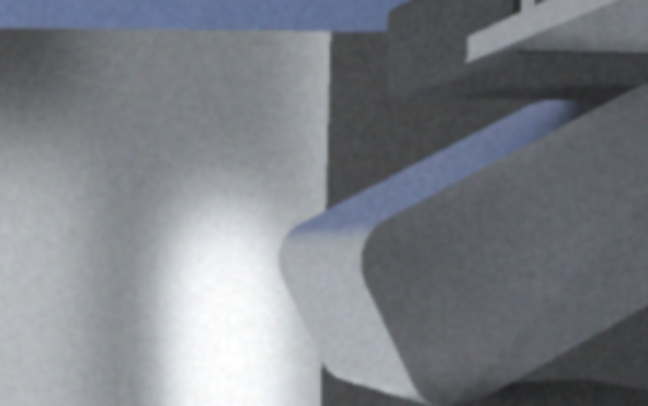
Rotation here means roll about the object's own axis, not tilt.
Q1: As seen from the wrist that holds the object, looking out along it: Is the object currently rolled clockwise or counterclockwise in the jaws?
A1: Counterclockwise
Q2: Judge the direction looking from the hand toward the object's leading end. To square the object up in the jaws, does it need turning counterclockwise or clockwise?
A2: Clockwise
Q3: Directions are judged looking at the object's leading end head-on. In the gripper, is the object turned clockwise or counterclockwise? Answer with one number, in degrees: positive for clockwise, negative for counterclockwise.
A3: 26
